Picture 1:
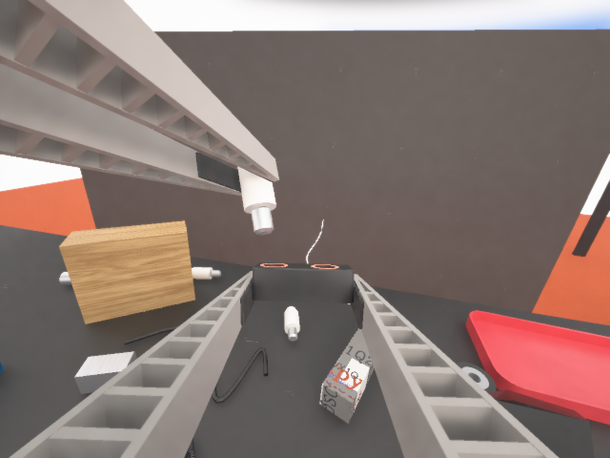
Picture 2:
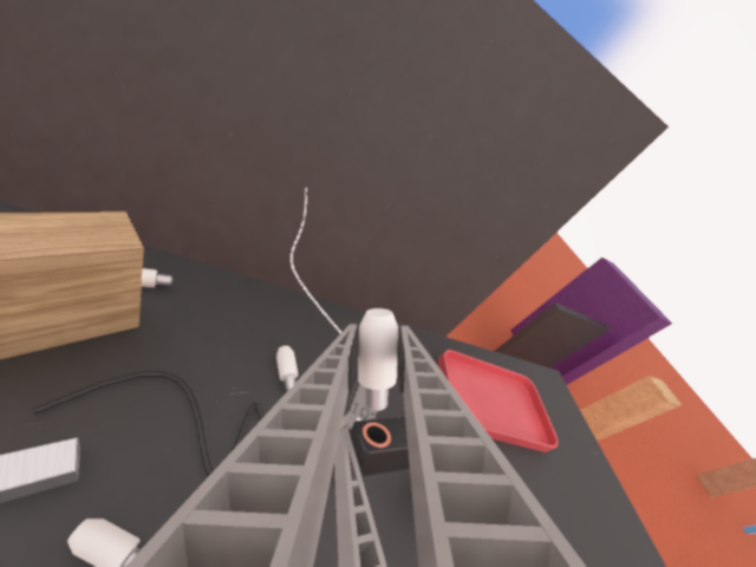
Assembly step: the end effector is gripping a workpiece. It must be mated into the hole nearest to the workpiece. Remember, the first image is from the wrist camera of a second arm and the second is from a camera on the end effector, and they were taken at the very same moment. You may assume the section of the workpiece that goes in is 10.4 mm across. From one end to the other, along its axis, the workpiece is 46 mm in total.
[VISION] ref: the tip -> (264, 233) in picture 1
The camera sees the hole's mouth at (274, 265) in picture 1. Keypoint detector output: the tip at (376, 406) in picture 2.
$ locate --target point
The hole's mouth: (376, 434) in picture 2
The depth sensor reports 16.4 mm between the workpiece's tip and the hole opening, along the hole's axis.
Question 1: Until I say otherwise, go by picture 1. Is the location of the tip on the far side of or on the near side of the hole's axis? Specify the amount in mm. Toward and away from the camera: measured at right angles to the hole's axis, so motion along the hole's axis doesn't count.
far side, 2.7 mm
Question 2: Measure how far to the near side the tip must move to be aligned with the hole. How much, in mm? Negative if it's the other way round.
+2.7
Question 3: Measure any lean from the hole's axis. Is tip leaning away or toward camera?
toward
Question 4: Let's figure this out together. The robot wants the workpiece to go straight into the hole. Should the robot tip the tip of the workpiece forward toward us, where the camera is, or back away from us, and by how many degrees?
Back away from us, 15 degrees.
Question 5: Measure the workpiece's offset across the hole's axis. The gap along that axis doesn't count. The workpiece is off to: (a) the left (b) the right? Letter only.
a
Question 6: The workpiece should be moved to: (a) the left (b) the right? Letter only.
b
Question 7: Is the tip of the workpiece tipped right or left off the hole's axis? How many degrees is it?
right, 11°
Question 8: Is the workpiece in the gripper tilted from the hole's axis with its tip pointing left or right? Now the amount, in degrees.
right, 11°
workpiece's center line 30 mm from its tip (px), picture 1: (255, 181)
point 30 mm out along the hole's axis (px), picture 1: (275, 207)
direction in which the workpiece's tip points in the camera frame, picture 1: [0.20, 0.95, -0.23]
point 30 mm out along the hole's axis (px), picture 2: (398, 386)
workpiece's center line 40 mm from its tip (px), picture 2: (378, 325)
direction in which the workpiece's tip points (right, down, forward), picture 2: [-0.03, 0.98, 0.22]
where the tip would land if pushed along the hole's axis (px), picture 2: (365, 432)
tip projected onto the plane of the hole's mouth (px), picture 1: (263, 264)
